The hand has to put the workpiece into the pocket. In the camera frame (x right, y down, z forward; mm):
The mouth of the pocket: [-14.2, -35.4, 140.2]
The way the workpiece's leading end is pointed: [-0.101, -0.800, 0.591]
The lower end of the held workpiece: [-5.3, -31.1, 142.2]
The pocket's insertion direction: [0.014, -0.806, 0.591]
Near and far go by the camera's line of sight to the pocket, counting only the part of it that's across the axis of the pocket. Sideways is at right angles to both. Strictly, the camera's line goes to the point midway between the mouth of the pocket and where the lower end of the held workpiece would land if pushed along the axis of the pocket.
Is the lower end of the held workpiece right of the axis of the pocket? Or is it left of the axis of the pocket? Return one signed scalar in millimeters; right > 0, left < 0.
9.4
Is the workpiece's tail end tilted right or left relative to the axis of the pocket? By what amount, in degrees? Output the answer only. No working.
7° right
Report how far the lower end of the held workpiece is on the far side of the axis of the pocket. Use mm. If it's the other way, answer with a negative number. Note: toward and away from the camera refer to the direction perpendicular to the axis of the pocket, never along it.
3.1
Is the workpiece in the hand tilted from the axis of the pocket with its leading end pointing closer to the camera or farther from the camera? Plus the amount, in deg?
1° farther
